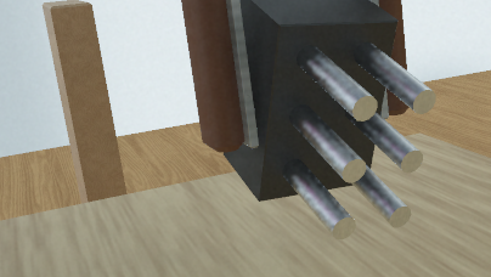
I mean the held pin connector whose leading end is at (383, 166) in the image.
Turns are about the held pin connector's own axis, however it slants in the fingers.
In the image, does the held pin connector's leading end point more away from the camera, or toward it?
Toward
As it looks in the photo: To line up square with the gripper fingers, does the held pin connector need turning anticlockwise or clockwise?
Anticlockwise
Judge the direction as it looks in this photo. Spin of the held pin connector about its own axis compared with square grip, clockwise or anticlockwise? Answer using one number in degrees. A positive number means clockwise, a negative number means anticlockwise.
6
